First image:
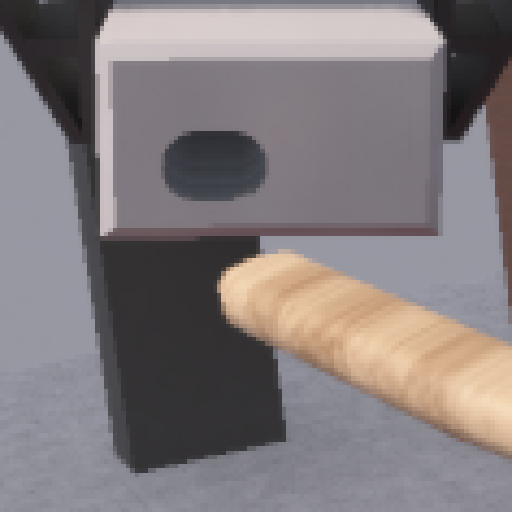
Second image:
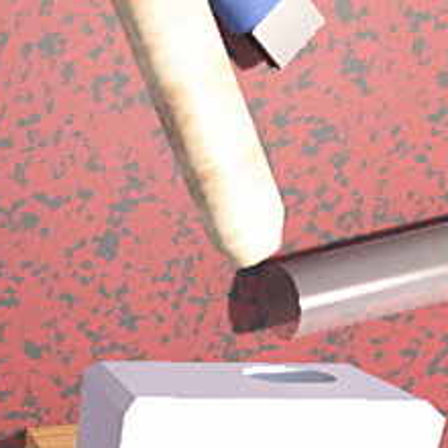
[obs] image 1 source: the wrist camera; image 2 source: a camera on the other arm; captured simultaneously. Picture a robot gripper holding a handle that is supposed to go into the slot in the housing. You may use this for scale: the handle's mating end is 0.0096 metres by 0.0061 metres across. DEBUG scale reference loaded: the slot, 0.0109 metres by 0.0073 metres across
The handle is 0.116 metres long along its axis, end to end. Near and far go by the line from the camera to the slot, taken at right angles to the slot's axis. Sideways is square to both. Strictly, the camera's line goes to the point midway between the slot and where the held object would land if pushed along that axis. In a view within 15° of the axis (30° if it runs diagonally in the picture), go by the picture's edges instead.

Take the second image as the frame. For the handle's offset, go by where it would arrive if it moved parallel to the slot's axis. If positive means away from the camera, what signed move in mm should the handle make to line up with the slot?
-6.2 mm

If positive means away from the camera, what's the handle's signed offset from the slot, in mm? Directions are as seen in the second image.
+6.2 mm

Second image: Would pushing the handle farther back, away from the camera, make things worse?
Yes

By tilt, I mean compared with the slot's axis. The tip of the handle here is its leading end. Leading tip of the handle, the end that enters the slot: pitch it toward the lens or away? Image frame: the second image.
Toward the lens

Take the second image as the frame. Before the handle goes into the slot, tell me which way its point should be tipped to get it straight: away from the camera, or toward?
Toward

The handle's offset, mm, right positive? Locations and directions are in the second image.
-6.2 mm

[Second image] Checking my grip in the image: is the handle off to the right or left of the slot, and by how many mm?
Left, 6.2 mm

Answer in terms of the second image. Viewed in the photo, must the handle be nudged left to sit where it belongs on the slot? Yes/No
No

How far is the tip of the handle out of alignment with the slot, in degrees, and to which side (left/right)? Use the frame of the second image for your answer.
27 degrees, right
